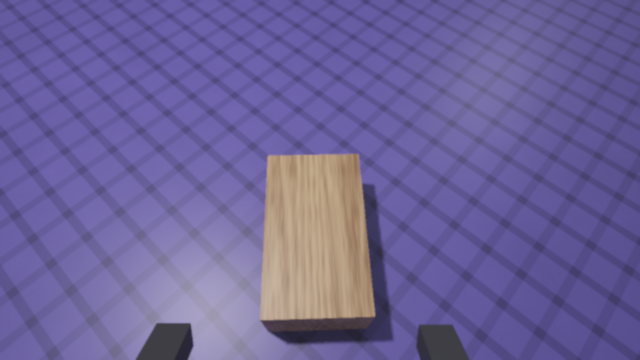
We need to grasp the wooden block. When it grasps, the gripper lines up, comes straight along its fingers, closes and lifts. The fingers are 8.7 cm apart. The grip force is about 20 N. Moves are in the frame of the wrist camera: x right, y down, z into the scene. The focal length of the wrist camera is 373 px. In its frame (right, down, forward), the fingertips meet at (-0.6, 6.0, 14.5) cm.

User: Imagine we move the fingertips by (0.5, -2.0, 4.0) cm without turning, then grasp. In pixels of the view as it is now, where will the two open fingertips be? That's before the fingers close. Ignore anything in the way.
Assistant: (230, 258) and (406, 259)

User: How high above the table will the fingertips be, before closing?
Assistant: 3.2 cm

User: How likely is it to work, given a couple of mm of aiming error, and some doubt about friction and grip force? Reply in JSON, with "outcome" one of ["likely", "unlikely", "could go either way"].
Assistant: {"outcome": "likely"}
